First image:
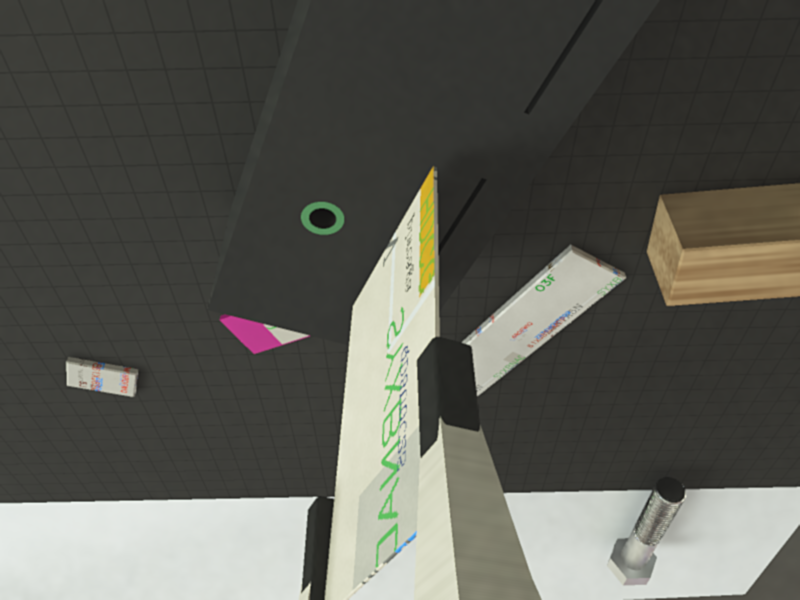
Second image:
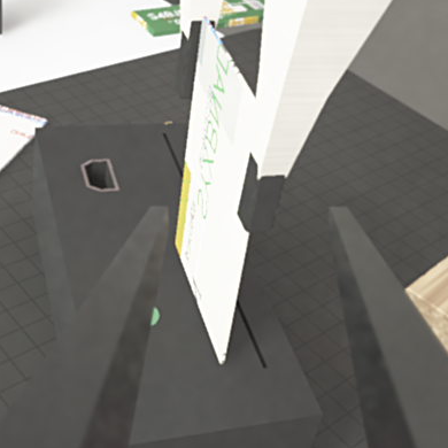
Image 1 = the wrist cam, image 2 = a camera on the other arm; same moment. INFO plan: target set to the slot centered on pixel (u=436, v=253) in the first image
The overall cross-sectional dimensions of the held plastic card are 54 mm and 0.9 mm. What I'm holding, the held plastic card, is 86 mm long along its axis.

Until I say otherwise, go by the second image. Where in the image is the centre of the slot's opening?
(237, 304)
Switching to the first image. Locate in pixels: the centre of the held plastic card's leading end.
(390, 243)
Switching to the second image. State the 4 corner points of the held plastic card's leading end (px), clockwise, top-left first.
(176, 246), (179, 246), (222, 360), (219, 361)
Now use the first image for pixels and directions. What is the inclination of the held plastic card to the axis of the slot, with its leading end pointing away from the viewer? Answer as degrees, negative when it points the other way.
0
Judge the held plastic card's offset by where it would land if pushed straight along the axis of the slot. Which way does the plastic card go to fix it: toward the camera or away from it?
Away from the camera, 7.1 mm.
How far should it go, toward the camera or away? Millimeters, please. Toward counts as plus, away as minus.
-7.1 mm
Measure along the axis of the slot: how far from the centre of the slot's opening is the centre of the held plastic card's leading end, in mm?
3.0 mm
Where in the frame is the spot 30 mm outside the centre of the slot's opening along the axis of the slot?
(442, 339)
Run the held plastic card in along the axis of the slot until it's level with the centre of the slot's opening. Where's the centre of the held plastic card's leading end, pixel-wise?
(390, 235)
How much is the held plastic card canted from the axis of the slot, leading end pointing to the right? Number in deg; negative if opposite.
2
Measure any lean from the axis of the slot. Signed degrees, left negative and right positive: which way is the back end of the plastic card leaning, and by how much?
-2°
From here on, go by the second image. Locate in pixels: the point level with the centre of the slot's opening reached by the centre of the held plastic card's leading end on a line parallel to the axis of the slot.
(196, 306)
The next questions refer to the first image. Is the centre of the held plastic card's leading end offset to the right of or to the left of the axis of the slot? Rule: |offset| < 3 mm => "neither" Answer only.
Left
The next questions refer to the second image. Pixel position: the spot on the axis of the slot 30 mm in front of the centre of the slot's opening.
(254, 234)
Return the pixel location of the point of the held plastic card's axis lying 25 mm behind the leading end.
(206, 241)
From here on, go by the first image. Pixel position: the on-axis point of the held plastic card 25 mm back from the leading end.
(387, 315)
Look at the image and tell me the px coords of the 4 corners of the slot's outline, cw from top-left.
(480, 180), (485, 182), (400, 313), (396, 311)
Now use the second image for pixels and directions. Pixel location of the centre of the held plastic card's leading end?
(197, 299)
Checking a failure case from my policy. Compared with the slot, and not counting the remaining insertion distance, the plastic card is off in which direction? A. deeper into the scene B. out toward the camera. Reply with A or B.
B
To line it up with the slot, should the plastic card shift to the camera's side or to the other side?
the other side
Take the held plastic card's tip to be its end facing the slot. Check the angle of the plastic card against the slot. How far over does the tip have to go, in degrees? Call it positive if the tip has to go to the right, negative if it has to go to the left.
-2°
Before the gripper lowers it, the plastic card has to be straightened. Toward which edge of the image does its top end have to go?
Right
